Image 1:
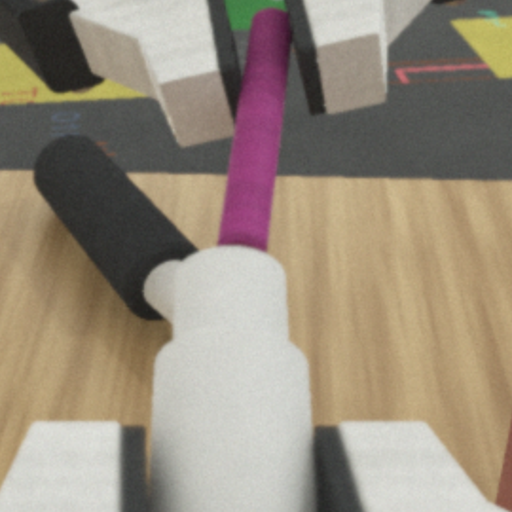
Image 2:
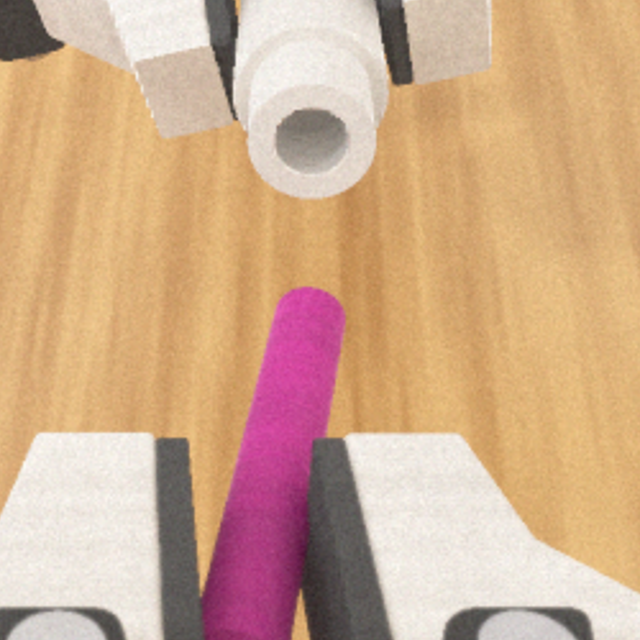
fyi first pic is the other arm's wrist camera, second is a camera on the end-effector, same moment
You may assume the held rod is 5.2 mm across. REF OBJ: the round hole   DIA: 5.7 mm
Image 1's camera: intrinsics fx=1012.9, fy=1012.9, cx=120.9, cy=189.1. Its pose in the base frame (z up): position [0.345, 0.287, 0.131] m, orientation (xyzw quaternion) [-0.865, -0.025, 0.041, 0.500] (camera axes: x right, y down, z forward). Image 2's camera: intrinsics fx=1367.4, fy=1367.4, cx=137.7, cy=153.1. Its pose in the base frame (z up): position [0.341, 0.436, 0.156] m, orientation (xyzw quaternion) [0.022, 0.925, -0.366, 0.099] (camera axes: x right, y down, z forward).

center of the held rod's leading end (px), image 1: [241, 252]
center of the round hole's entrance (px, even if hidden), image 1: [230, 278]
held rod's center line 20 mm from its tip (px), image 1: [260, 110]
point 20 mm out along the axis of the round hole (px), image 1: [228, 119]
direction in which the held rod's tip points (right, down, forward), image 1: [-0.18, 0.78, -0.59]
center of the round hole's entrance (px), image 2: [311, 142]
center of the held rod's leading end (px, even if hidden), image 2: [311, 313]
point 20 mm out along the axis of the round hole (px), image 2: [315, 279]
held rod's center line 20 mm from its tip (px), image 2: [273, 487]
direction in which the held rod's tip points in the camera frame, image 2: [0.22, -0.43, 0.87]
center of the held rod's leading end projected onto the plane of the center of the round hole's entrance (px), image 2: [309, 246]
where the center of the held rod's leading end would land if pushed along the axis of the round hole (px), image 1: [242, 333]
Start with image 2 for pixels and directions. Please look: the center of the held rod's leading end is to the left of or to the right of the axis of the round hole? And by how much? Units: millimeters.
0.4 mm left
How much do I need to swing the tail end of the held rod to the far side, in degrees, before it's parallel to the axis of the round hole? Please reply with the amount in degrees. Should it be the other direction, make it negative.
1.1
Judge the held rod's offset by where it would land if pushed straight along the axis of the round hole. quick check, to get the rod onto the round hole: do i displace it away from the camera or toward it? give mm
toward the camera, 9.4 mm
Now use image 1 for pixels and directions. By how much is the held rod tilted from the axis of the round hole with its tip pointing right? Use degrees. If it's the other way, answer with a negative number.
-7.1
